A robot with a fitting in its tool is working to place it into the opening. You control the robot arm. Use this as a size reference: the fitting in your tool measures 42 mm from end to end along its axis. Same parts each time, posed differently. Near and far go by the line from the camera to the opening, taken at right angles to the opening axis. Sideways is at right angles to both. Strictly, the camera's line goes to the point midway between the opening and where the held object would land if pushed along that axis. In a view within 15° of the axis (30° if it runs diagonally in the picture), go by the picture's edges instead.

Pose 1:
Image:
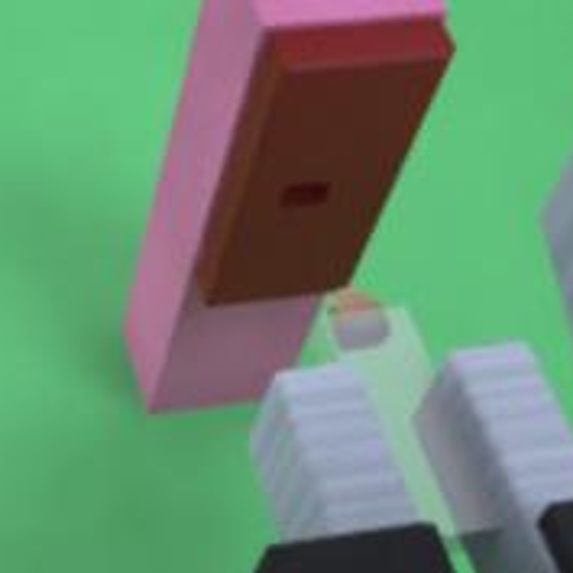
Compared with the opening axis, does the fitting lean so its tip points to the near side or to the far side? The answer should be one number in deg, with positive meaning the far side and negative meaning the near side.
0
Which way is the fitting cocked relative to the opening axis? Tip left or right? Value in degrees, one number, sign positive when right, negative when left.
0

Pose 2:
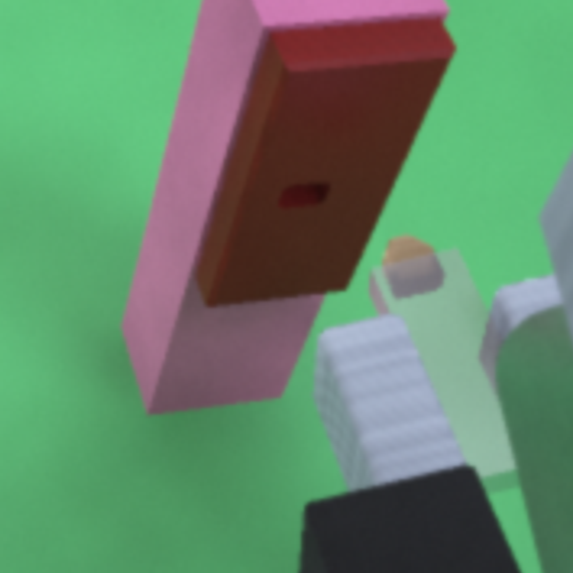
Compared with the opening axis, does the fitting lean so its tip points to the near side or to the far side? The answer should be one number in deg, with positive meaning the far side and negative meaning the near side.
0
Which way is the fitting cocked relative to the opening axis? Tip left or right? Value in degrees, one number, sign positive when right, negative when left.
0

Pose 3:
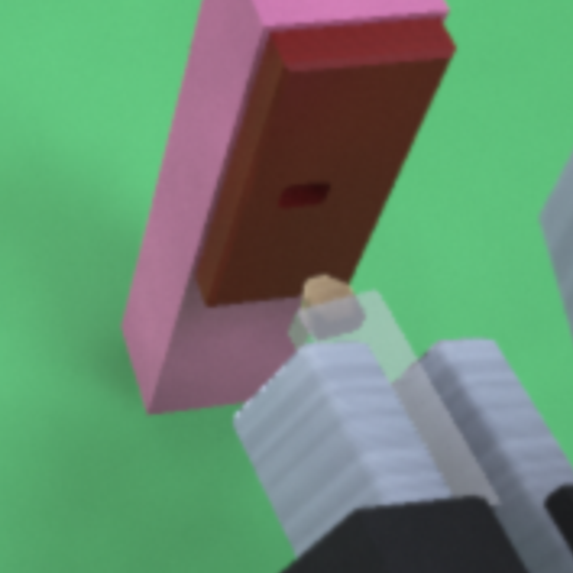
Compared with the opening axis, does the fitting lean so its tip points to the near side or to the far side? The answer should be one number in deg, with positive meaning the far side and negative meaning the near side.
-5
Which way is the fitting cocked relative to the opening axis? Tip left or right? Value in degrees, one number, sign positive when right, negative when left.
-6

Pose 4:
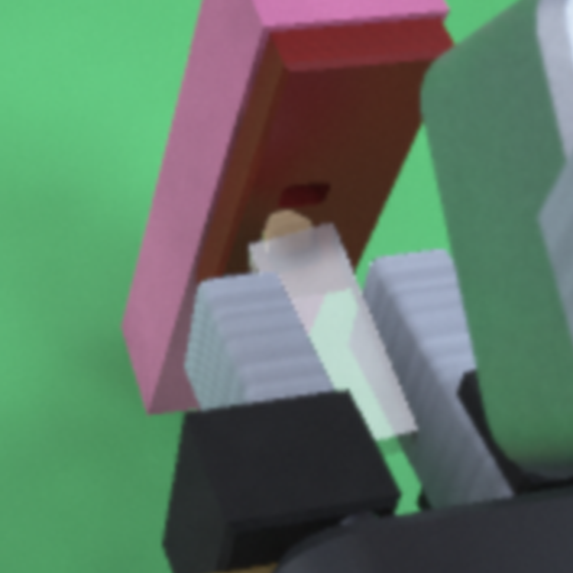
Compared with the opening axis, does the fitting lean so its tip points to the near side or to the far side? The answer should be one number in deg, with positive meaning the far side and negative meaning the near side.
-2
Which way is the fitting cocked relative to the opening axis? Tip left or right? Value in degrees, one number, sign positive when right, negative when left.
+1

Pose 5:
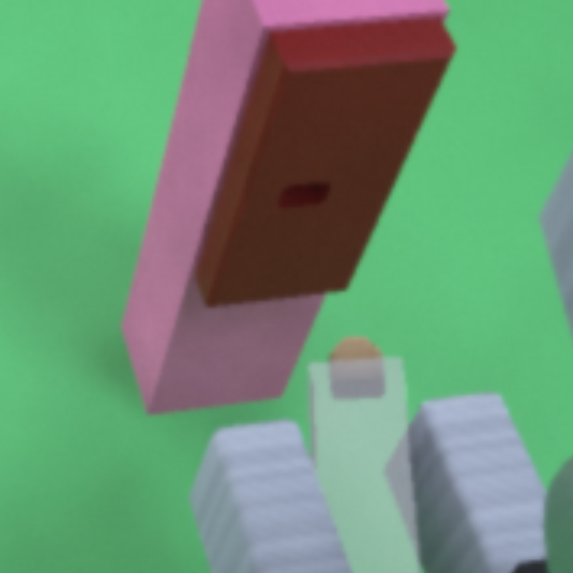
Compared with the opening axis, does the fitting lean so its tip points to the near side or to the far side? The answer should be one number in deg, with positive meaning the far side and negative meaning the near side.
+9
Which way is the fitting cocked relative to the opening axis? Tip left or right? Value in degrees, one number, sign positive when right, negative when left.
+15

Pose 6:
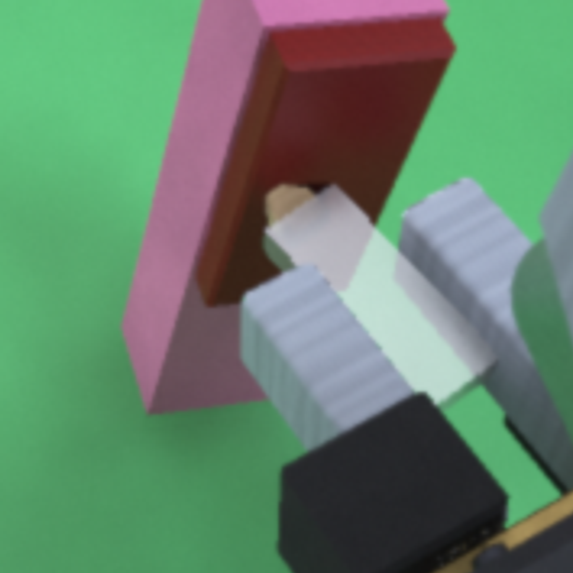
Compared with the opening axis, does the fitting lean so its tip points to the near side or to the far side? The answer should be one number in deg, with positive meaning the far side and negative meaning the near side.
-12
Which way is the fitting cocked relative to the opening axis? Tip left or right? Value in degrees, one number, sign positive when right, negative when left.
-20

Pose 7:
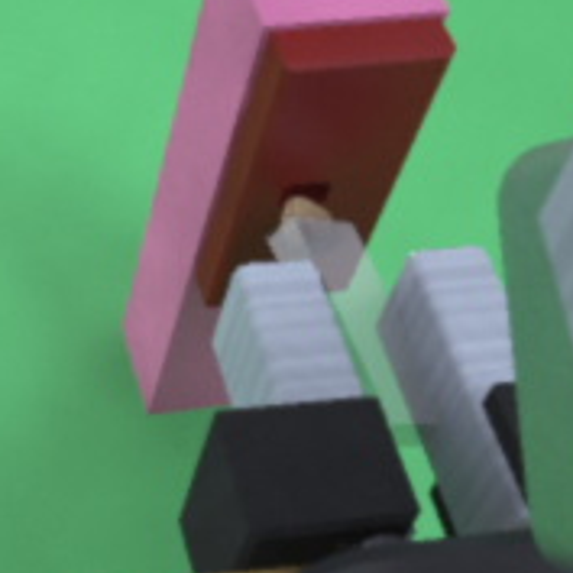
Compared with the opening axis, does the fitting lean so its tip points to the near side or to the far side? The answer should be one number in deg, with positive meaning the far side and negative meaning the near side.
-6
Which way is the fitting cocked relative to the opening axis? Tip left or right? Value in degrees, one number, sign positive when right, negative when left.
-3

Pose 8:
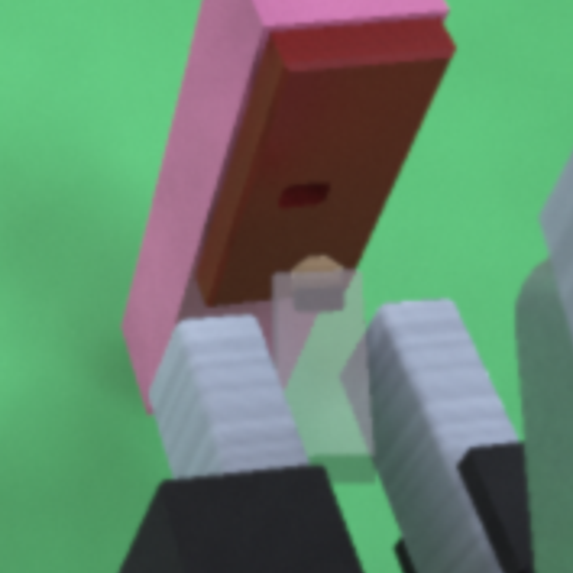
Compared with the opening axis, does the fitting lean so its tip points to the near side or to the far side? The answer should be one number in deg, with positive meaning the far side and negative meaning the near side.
+17
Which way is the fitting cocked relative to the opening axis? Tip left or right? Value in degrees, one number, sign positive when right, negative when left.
+13
